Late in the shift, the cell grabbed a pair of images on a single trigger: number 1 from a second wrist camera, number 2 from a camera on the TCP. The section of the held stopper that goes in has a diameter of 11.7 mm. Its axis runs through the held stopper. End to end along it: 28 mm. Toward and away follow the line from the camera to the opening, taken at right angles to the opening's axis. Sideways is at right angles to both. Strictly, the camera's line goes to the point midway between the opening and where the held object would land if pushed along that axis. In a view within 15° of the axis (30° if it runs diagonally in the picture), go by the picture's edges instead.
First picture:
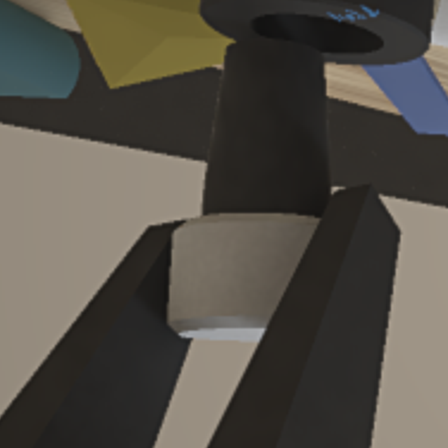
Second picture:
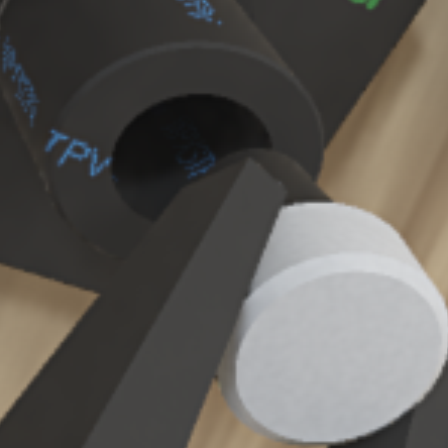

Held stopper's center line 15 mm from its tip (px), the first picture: (268, 199)
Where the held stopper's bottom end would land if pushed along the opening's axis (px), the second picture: (248, 189)
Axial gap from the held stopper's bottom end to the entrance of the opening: 1.6 mm
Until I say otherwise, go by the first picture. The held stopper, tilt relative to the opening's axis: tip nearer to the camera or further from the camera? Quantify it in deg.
3 deg further
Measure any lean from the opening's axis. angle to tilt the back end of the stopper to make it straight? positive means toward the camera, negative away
-3°
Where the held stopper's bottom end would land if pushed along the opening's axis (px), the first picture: (277, 39)
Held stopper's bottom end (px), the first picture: (275, 54)
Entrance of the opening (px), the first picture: (318, 34)
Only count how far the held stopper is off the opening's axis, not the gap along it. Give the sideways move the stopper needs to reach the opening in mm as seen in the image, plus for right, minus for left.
+3.7 mm
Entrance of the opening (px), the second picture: (194, 161)
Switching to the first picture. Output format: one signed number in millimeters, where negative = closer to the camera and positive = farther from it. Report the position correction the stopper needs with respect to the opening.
-3.9
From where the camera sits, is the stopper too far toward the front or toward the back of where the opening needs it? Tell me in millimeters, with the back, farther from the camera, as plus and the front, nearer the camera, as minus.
+3.9 mm
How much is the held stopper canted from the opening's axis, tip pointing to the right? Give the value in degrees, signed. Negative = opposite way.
-4
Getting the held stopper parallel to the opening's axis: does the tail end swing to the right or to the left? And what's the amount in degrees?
4 deg left
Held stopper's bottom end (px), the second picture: (253, 197)
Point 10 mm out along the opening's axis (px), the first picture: (306, 132)
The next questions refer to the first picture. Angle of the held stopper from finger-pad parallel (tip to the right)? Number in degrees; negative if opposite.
+6
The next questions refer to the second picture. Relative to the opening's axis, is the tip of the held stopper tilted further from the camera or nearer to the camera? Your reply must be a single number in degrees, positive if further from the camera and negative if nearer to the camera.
+5
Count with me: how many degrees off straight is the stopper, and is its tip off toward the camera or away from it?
5 degrees, away from the camera.
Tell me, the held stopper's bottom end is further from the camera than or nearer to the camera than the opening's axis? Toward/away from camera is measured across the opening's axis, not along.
Further
